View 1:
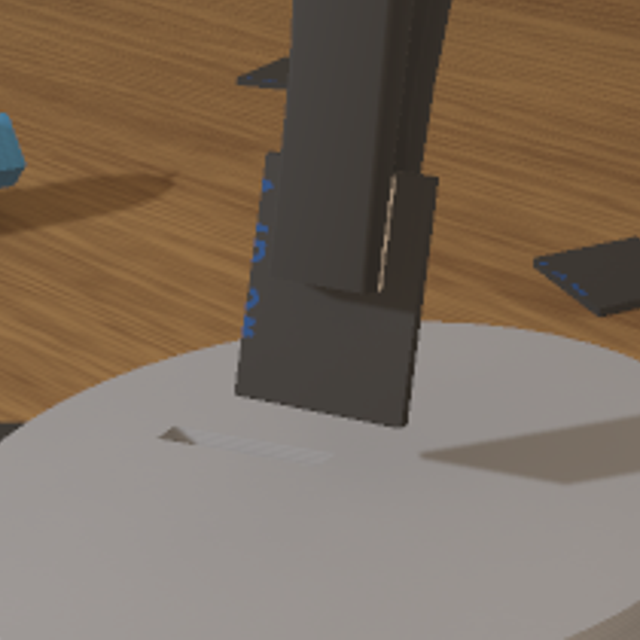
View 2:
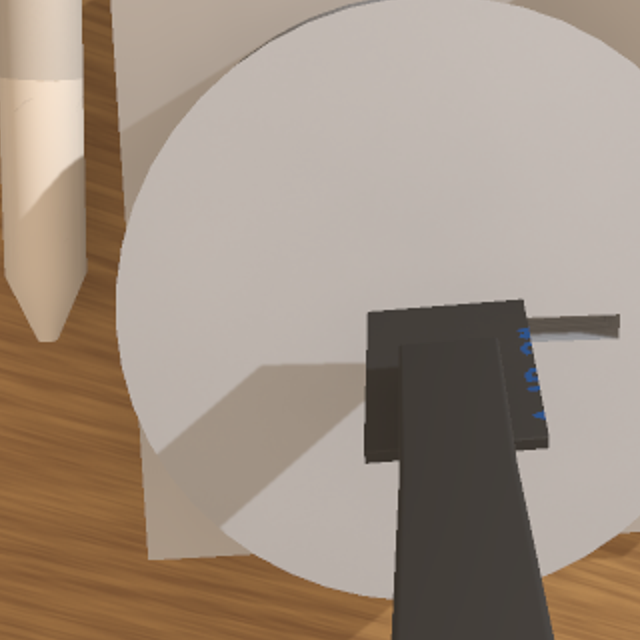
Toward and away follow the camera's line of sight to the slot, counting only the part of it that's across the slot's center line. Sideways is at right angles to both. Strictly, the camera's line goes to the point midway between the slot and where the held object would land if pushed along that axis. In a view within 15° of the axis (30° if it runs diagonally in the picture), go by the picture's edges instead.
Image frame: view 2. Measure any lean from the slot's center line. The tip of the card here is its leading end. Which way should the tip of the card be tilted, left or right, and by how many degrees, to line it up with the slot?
Left, 10 degrees

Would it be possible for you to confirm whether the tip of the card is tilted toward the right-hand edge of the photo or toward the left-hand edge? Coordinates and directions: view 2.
It is tilted toward the right-hand edge.

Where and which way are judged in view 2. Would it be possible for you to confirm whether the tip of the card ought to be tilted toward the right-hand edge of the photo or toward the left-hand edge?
It ought to be tilted toward the left-hand edge.

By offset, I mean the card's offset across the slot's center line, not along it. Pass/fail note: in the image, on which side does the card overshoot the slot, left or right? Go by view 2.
Left

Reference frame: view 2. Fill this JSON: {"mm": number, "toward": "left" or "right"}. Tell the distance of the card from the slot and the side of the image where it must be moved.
{"mm": 12.6, "toward": "right"}

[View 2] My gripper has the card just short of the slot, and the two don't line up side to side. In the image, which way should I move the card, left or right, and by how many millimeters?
Right, 12.6 mm

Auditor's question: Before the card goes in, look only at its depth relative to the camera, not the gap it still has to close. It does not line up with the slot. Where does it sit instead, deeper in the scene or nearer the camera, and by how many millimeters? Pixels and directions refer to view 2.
Nearer the camera, 13.8 mm

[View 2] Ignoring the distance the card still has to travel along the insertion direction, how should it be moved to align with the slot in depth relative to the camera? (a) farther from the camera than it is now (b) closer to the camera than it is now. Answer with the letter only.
a

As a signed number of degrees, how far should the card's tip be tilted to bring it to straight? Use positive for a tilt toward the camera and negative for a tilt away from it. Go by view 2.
-15°

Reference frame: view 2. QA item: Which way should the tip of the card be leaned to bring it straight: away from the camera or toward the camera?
The tip should be leaned 15° away from the camera.

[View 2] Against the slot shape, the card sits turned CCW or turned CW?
CCW

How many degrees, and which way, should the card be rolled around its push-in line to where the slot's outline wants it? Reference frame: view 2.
5° clockwise.

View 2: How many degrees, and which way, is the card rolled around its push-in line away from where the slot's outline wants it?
5° counterclockwise.
